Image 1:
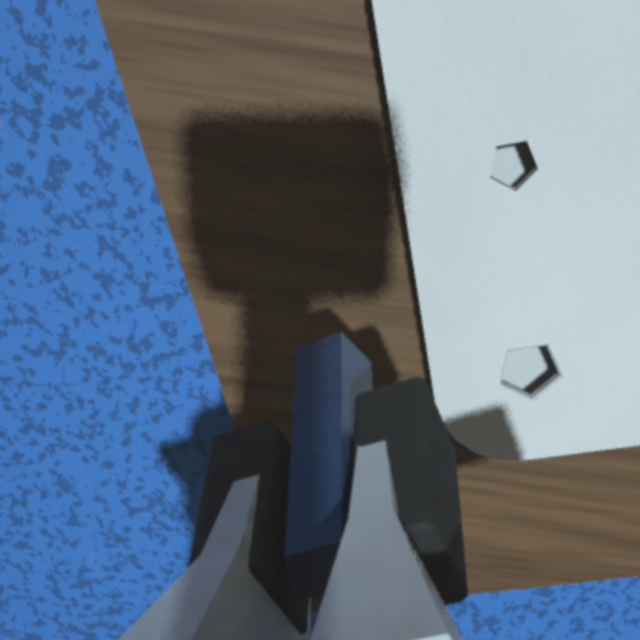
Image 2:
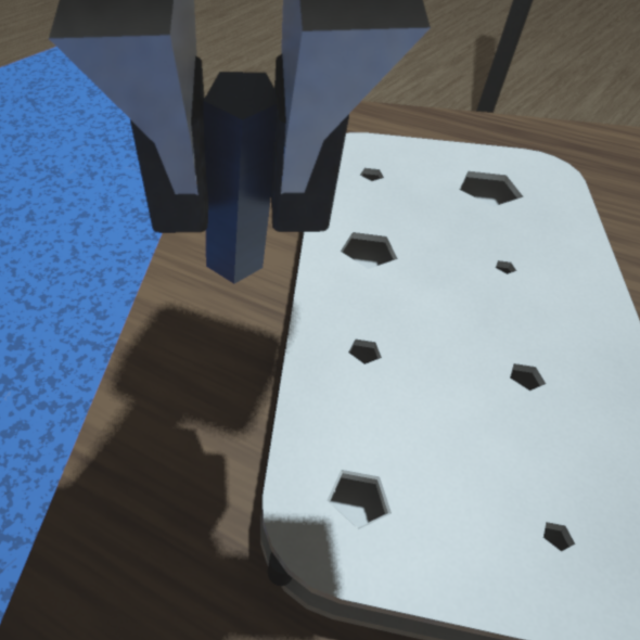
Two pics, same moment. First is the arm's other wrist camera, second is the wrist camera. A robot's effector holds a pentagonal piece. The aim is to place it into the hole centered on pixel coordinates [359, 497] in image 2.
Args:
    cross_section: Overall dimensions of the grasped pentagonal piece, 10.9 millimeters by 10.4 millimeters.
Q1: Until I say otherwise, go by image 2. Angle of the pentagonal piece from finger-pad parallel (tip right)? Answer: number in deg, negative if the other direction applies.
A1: -3

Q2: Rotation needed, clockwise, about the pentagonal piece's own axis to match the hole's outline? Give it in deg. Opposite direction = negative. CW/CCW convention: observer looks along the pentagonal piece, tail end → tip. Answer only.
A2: 10

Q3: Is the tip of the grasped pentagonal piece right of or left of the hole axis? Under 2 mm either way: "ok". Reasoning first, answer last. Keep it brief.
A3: Tip at (234, 259), hole at (359, 497)
Gap along the axis ≈ 36.7 mm
Pushed straight in, it lands at (230, 374)
Its miss has a component of 145.6 px left
Scale that way ≈ 4.65 px/mm
Offset = 145.6 / 4.65 = 31.3 mm
Answer: left

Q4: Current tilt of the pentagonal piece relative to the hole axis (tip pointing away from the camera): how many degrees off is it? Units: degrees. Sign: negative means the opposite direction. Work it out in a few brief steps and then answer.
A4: If it were straight, the pentagonal piece would be seen about 48° from end-on
It's seen about 37° from end-on
Its tail end leans 48 - 37 = 11° closer to the camera, so its tip points farther from the camera
Answer: 11

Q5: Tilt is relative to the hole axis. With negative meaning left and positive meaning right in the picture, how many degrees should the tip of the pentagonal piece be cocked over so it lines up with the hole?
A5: 3°

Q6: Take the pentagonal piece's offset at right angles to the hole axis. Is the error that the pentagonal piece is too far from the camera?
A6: Yes

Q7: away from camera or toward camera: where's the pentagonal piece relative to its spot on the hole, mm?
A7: away from camera, 23.9 mm
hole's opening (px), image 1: (529, 372)
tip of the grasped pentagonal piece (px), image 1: (331, 364)
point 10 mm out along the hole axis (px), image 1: (535, 396)
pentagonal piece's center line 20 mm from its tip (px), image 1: (330, 457)
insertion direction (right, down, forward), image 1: [0.04, -0.60, 0.80]
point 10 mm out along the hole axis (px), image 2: (368, 472)
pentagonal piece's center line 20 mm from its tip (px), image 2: (237, 188)
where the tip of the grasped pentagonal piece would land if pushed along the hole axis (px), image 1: (349, 275)
